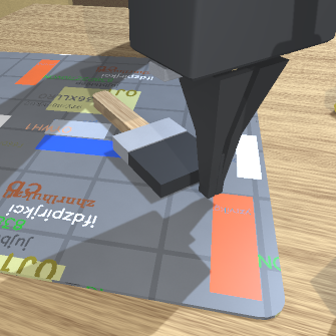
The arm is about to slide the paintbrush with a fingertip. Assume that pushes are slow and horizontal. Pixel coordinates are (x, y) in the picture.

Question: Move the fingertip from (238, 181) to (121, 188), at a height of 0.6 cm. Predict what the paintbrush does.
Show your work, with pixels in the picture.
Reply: In the picture, it goes mostly left.
The center of mass is at (147, 138).
The push's line passes below the center of mass.
Pushing left, below the center of mass, turns it clockwise.
Answer: It slides, and turns clockwise by about 20° (seen from above).
